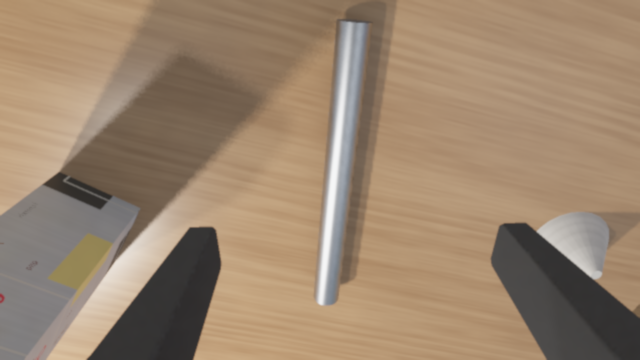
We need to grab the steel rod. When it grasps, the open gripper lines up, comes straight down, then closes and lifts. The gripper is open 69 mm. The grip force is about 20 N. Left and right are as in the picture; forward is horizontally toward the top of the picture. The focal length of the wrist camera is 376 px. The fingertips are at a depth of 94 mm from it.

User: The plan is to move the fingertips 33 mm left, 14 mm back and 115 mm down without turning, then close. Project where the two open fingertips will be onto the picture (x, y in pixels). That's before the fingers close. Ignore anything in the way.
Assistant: [207, 134] and [336, 133]

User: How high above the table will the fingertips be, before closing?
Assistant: 10 mm

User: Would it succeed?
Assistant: No
